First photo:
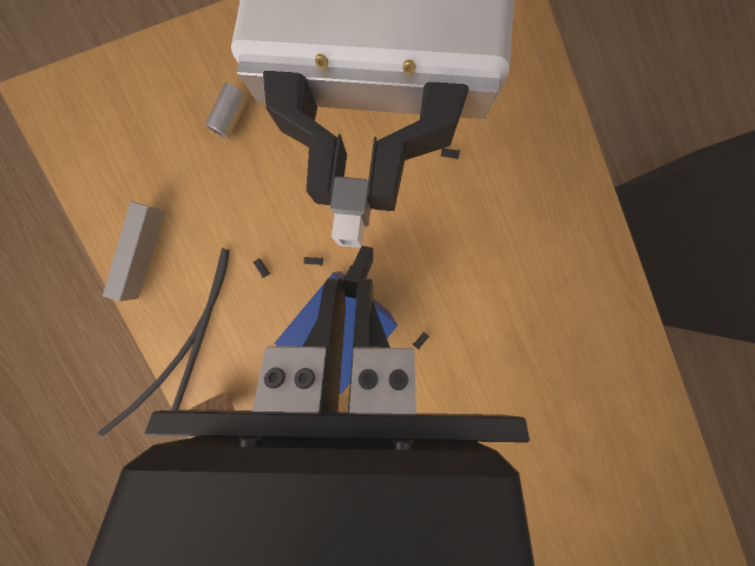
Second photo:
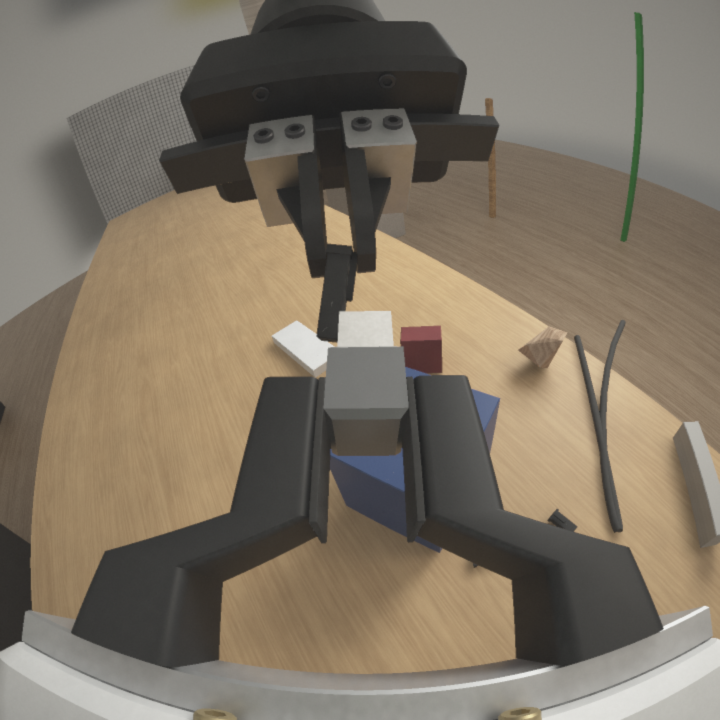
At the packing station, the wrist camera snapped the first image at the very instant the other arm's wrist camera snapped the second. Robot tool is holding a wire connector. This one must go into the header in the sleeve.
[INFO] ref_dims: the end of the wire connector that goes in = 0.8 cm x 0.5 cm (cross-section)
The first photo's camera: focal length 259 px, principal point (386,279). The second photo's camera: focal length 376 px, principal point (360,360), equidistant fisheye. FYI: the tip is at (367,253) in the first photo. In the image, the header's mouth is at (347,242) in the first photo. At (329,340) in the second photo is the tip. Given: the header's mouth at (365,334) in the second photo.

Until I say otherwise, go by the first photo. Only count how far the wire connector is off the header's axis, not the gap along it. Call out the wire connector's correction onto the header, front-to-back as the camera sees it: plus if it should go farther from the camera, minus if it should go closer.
-3.1 mm

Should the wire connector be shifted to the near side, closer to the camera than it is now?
Yes

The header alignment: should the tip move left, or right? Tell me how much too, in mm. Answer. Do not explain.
8.6 mm left

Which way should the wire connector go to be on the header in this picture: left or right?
left

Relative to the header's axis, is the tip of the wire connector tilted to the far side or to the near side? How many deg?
35° to the far side

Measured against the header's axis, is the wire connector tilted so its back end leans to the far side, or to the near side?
near side

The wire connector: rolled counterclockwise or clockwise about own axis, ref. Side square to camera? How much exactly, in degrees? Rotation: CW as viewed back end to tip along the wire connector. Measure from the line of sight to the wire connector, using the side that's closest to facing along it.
Can't tell exactly from this view: probably between 12° counterclockwise and 41° counterclockwise. A closer look or another angle would help.

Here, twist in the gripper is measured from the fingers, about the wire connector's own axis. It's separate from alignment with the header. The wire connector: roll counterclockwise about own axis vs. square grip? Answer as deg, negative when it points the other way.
-2
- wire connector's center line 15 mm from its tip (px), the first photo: (356,278)
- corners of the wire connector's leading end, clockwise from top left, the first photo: (361,244), (373,247), (373,261), (362,259)
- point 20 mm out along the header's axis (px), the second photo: (364,274)
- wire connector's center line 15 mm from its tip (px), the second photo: (337,274)
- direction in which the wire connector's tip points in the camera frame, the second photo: [-0.12, 0.99, -0.04]
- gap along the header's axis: 2.5 mm
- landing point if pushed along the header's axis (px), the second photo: (328,349)
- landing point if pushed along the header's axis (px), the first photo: (368,247)
